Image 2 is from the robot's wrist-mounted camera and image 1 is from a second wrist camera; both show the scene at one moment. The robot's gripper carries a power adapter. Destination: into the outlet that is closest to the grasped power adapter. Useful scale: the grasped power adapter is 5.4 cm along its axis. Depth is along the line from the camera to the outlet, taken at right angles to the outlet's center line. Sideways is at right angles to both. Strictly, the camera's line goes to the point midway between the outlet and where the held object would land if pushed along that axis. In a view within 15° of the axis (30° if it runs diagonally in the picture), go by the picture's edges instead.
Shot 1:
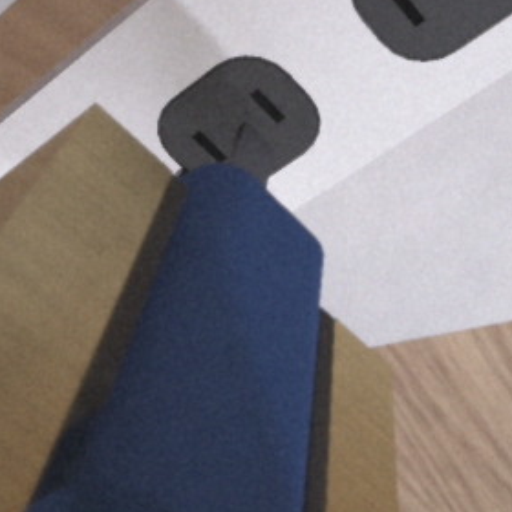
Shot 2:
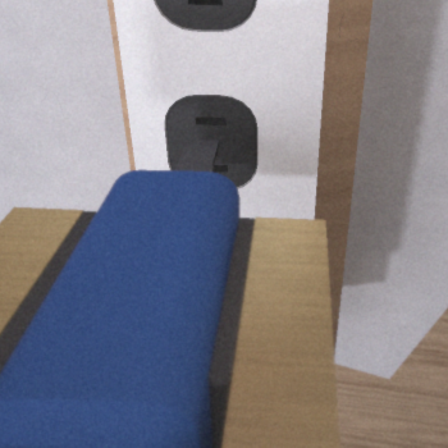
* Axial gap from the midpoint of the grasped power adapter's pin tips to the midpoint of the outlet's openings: 8.4 mm
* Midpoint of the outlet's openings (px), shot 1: (238, 127)
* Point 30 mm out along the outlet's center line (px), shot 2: (180, 248)
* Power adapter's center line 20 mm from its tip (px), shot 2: (182, 241)
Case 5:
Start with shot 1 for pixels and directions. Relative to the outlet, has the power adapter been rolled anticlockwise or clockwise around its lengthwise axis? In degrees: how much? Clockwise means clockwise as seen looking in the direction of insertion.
0.0°
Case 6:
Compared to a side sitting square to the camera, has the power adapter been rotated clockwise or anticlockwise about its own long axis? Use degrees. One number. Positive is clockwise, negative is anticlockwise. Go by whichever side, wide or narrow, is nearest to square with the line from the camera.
30.8
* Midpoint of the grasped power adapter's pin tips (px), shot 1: (225, 159)
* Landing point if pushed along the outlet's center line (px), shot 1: (237, 127)
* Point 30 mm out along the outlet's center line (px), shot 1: (185, 273)
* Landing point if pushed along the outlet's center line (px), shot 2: (212, 145)
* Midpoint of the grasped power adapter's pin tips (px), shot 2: (205, 167)
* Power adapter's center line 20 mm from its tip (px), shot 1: (189, 262)
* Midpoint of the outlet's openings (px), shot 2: (212, 145)
